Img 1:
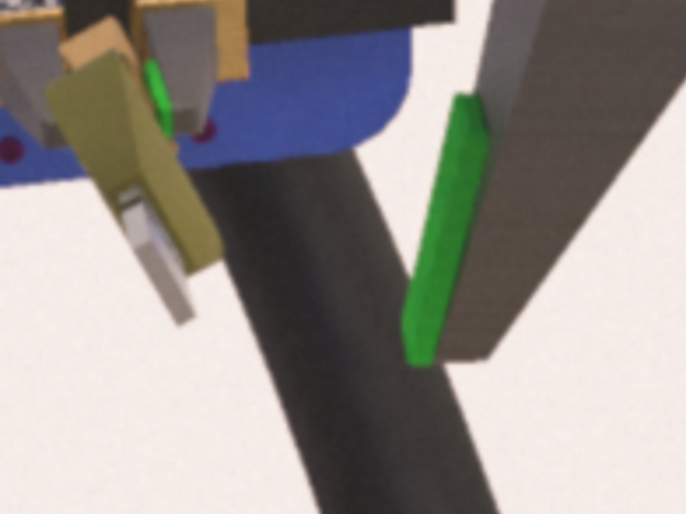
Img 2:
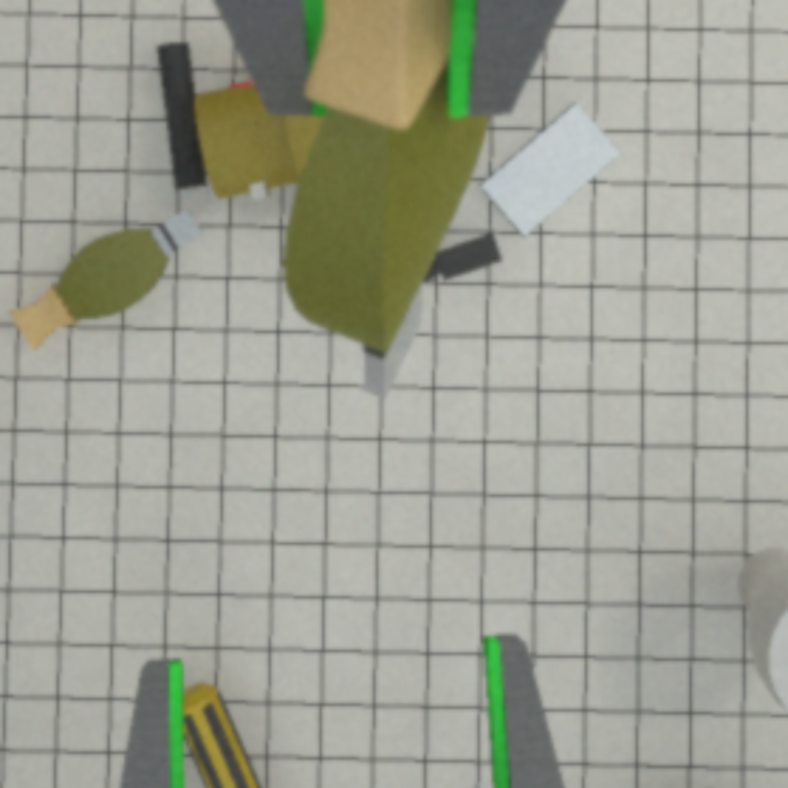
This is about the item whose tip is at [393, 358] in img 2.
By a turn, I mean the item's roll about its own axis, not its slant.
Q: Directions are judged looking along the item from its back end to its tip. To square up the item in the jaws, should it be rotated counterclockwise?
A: Yes

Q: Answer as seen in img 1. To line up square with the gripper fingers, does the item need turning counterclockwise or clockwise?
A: Clockwise

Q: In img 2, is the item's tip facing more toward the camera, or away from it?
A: Away

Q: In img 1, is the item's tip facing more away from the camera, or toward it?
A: Toward

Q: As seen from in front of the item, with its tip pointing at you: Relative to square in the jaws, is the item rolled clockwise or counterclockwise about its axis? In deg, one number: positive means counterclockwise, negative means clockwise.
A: 24
